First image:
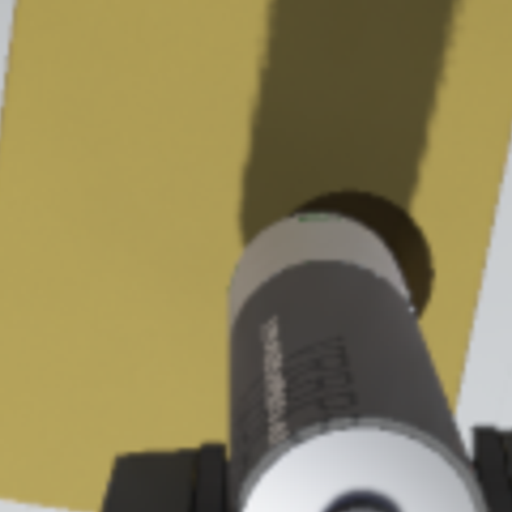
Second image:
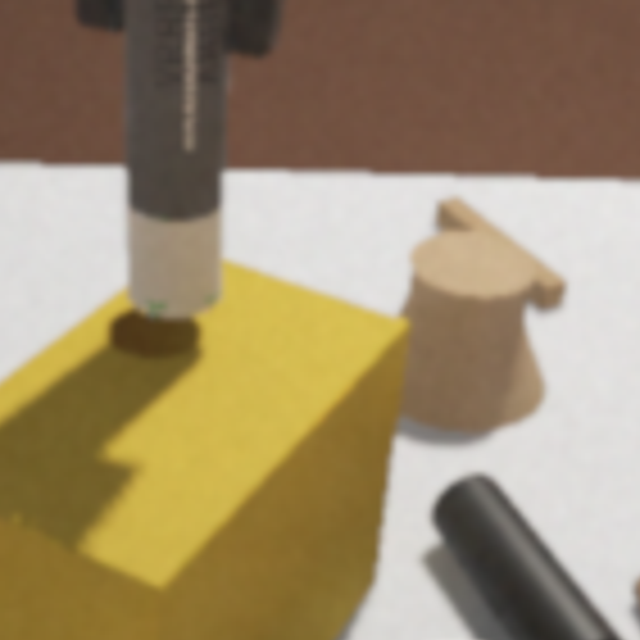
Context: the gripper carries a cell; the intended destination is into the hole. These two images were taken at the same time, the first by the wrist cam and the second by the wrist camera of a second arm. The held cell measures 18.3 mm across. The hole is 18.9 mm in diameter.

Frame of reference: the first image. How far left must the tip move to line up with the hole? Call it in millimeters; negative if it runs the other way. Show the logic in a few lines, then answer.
Tip at (315, 298), hole at (348, 274)
Gap along the axis ≈ 9.2 mm
Pushed straight in, it lands at (314, 278)
Its miss has a component of 34.6 px left
Scale that way ≈ 9.1 px/mm
Offset = 34.6 / 9.1 = 3.8 mm
Answer: -3.8
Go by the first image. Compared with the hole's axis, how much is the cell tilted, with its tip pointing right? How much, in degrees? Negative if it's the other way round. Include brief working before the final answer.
Tip at (315, 298)
50 mm back along its center line: (345, 465)
If it were straight, that would be at (327, 452)
The difference has a component of 18.9 px right
At about 12.95 px/mm, that's 18.9 / 12.95 = 1.5 mm
Its rear end leans asin(1.5 / 50) = 2° that way, so its tip points left
Answer: -2
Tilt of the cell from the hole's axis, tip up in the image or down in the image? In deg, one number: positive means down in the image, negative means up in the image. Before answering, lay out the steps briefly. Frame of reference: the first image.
Tip at (315, 298)
50 mm back along its center line: (345, 465)
If it were straight, that would be at (327, 452)
The difference has a component of 12.7 px down in the image
At about 12.28 px/mm, that's 12.7 / 12.28 = 1.0 mm
Its rear end leans asin(1.0 / 50) = 1° that way, so its tip points up in the image
Answer: -1
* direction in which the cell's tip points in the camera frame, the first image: [-0.02, -0.27, 0.96]
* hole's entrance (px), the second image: (154, 331)
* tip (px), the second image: (174, 294)
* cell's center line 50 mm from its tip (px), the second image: (176, 47)
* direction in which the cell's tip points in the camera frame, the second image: [-0.05, 0.88, 0.48]
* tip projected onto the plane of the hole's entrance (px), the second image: (173, 334)
